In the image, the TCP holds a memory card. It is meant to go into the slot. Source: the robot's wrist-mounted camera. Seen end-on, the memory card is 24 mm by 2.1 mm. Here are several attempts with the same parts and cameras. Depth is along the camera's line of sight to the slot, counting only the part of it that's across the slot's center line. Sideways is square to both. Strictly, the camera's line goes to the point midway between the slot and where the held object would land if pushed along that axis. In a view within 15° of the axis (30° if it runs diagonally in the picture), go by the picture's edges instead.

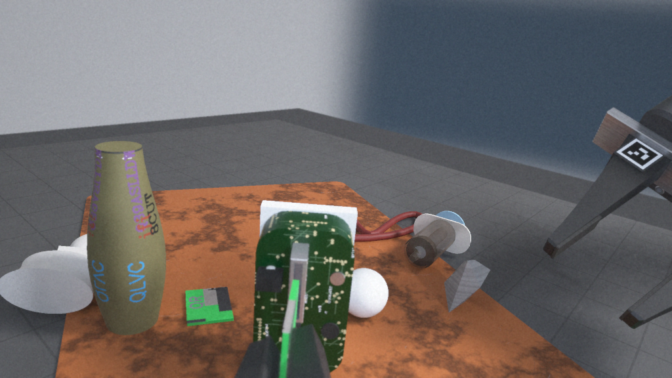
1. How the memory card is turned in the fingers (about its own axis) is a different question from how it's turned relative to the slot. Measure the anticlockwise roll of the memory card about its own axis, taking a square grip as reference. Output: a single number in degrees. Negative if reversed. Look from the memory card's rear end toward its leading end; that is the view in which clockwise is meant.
-26

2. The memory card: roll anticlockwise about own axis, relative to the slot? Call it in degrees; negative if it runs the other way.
0

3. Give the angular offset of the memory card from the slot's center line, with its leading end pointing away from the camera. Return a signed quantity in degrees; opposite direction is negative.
4

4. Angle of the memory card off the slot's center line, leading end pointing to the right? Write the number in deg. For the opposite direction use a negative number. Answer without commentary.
2

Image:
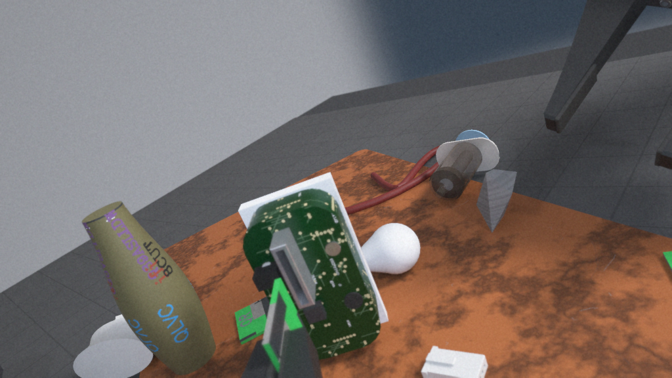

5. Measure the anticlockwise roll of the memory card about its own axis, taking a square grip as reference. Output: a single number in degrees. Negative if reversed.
0

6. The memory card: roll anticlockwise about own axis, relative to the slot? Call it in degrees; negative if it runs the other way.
0

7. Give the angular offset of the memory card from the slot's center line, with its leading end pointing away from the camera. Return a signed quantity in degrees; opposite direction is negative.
0

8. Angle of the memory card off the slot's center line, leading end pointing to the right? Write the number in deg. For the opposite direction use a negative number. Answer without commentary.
0

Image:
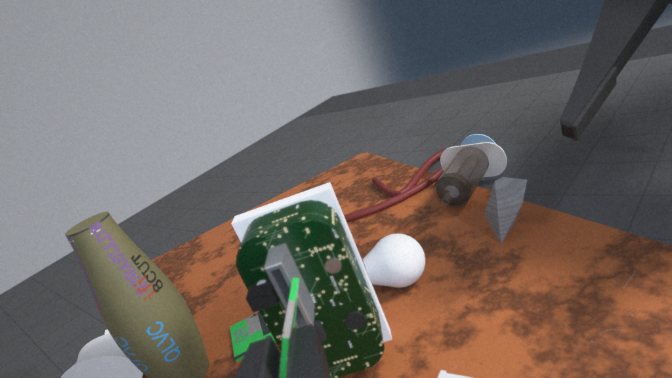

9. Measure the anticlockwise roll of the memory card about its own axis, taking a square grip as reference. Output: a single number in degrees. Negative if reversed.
-26

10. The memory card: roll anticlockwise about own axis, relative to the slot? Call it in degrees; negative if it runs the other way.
-26

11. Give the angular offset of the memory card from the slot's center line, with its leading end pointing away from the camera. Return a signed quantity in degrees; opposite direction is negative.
3

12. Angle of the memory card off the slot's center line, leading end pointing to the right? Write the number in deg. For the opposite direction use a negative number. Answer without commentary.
1

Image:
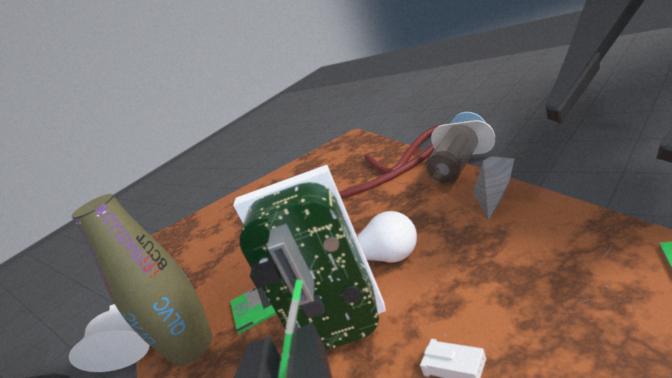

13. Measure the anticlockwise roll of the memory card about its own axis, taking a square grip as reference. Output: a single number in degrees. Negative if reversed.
-30

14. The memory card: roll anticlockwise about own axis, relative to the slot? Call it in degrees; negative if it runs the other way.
-30

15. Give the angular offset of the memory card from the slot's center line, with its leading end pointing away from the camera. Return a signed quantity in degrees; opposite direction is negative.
10

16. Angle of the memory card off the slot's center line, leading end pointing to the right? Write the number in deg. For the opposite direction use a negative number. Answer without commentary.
4

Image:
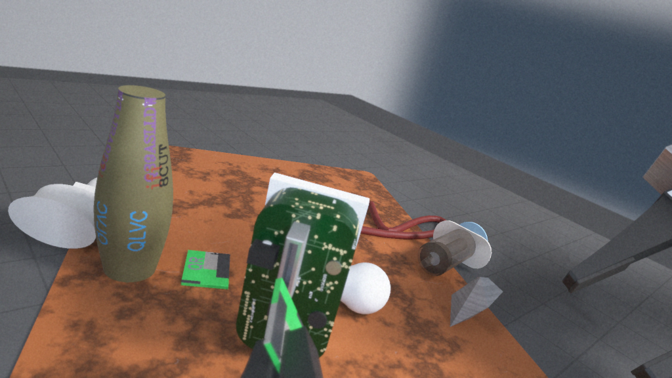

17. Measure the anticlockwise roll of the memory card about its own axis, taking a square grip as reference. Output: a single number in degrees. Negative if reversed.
-2

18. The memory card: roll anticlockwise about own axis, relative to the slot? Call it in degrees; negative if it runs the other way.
32

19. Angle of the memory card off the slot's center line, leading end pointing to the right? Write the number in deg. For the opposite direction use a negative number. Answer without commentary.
-8

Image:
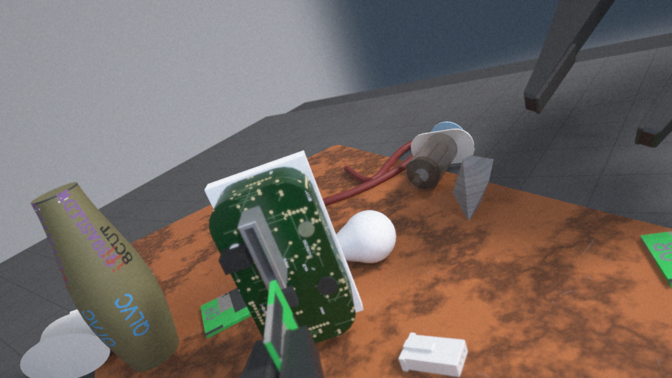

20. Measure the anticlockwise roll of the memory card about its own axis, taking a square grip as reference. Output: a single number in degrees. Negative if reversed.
0

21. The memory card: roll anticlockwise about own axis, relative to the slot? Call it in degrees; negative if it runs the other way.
2

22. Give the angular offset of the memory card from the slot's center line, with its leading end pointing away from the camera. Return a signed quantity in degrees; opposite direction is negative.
1

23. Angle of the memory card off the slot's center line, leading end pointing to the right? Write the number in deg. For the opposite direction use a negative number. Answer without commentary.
0

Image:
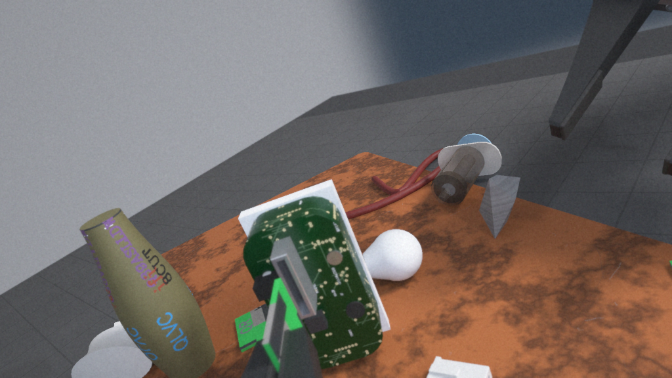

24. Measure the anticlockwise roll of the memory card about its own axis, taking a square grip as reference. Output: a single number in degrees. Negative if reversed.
0

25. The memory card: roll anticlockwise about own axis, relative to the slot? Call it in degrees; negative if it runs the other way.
0

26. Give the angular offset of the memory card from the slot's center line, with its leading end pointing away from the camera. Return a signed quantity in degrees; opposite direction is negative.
0

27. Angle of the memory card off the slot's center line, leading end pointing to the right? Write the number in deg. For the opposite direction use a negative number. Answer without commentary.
0

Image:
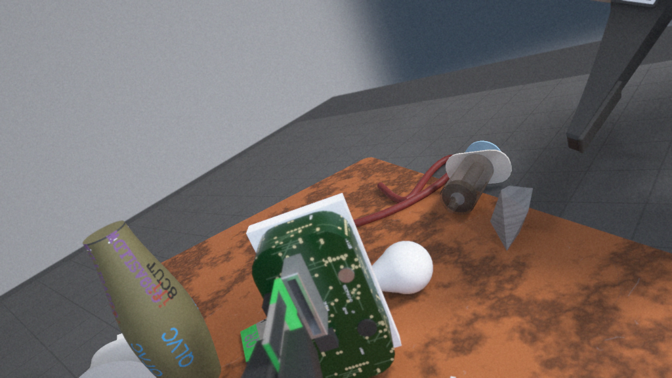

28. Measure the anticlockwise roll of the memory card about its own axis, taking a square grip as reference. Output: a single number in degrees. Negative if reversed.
0

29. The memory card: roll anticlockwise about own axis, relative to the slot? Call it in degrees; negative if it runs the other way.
0

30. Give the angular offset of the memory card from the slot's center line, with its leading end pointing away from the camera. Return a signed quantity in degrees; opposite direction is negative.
0

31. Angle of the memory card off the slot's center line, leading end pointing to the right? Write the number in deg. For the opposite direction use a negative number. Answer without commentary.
0
